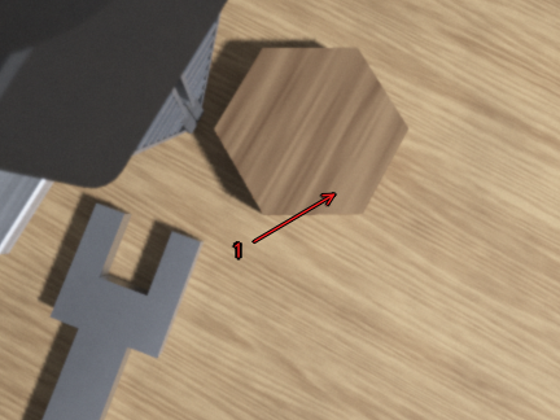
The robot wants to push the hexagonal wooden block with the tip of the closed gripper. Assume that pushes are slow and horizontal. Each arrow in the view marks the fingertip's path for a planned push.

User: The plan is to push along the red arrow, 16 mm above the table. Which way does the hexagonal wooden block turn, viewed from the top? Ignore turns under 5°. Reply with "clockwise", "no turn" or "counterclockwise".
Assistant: counterclockwise

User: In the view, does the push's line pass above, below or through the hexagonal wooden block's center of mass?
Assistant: Below it

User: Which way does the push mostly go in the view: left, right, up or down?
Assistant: right
